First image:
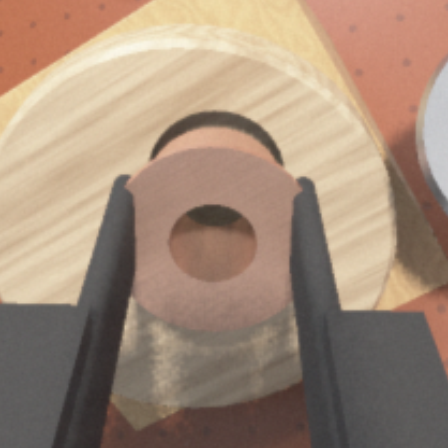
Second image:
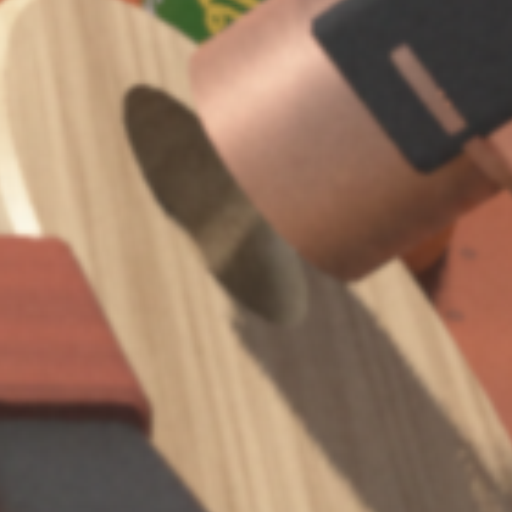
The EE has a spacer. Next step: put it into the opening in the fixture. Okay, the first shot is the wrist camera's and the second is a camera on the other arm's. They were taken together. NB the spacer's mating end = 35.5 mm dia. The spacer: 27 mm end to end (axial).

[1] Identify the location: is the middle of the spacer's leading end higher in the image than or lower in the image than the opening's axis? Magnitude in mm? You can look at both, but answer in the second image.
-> Lower, 0.3 mm
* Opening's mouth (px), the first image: [215, 175]
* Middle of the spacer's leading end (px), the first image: [214, 191]
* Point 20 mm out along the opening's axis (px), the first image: [213, 209]
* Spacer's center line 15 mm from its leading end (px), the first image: [213, 219]
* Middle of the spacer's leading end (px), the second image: [278, 164]
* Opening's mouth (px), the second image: [216, 203]
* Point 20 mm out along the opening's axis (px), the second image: [346, 115]
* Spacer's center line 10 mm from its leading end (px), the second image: [344, 119]
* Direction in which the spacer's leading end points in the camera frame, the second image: [-0.69, 0.53, 0.50]
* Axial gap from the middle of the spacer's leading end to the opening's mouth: 9.5 mm
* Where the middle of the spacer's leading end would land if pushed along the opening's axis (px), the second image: [217, 205]
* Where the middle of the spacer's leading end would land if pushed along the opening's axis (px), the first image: [215, 176]
